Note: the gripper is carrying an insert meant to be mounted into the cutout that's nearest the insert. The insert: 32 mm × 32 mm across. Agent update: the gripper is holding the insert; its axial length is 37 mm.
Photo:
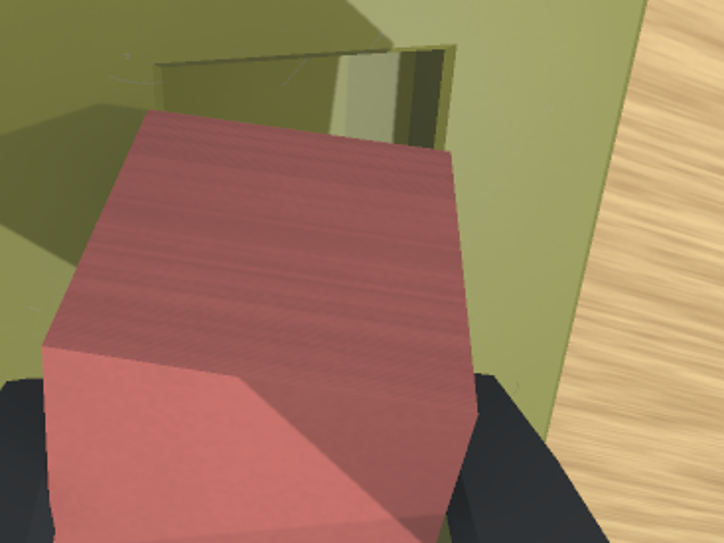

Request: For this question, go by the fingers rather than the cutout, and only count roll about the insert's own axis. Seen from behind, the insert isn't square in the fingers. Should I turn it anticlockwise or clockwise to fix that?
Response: anticlockwise

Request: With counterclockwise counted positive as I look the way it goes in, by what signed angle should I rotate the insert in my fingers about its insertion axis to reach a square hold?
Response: 6°

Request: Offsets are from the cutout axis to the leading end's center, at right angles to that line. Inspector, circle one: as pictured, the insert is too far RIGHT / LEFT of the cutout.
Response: Left

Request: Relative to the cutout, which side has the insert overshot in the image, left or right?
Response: Left

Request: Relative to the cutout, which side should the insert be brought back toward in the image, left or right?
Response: Right

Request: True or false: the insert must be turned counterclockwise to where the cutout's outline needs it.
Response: True

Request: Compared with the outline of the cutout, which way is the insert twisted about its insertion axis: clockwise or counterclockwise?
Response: It's twisted clockwise.

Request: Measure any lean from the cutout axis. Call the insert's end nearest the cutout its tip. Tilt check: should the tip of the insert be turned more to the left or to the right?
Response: left

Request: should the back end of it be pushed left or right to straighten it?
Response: right

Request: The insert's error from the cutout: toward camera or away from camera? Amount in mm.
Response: Away from camera, 2 mm.

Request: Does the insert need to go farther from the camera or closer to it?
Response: Closer to the camera, by 2 mm.
